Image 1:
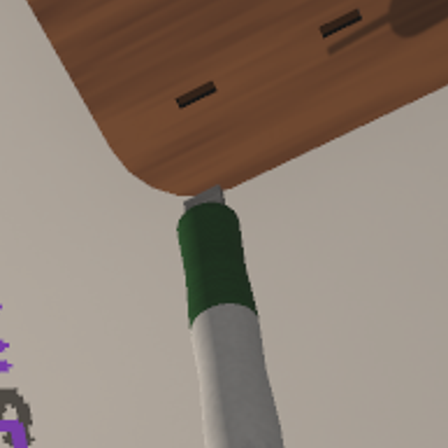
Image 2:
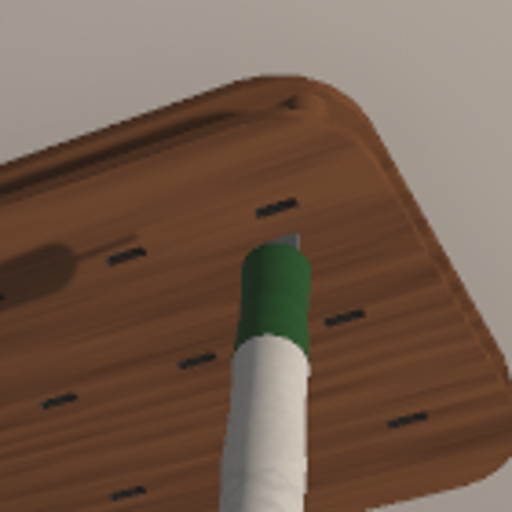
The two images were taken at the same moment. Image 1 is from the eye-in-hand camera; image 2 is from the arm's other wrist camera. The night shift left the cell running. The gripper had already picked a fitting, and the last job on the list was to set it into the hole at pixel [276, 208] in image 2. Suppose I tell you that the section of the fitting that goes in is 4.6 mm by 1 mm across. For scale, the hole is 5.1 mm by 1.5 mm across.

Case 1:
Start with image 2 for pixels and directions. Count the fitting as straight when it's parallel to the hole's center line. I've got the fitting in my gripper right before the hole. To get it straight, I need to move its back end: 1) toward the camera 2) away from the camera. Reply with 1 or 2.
2
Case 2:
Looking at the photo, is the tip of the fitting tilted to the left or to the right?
To the right.
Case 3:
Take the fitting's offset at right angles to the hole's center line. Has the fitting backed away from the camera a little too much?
No
